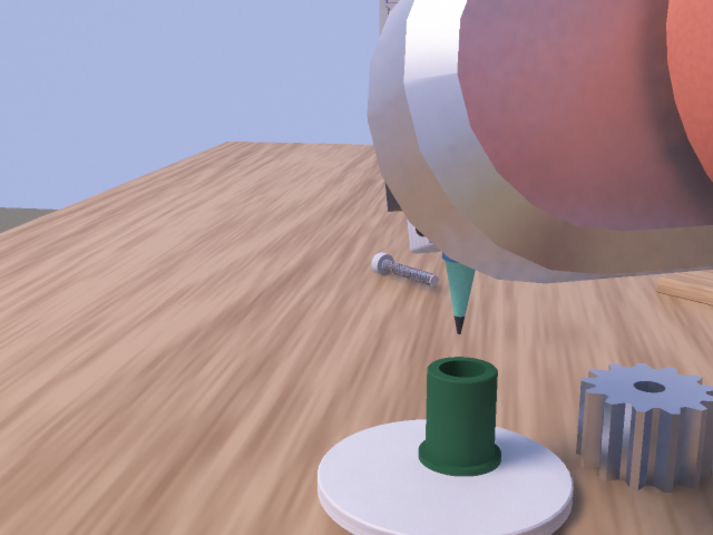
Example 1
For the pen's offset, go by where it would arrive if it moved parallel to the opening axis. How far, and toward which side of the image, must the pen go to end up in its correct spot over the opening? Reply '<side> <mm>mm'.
right 1.3mm

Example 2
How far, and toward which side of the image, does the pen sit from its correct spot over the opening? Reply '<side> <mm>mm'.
left 1.3mm
